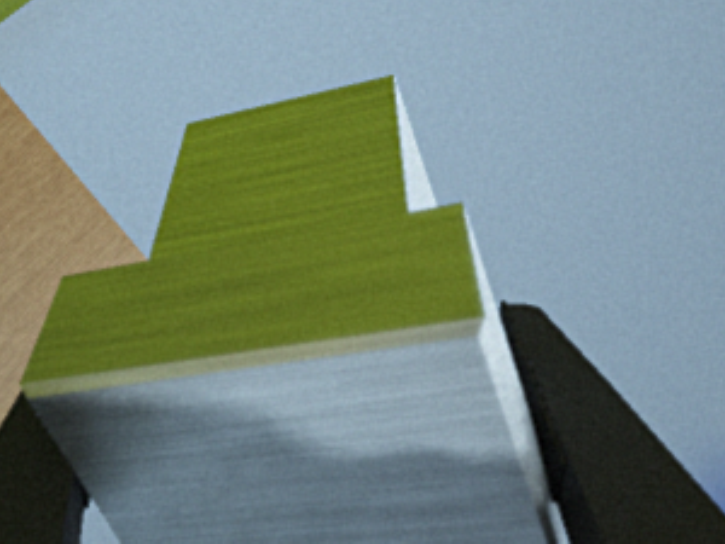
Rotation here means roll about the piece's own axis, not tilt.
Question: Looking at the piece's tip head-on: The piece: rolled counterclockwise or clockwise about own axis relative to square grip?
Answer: clockwise
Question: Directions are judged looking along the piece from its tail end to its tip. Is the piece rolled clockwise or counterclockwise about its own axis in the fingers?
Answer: counterclockwise
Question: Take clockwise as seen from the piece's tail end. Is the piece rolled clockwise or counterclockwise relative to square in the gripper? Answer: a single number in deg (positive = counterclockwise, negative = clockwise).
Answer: 18
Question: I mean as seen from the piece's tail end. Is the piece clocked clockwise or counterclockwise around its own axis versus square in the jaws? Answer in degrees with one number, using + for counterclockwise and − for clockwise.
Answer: 18
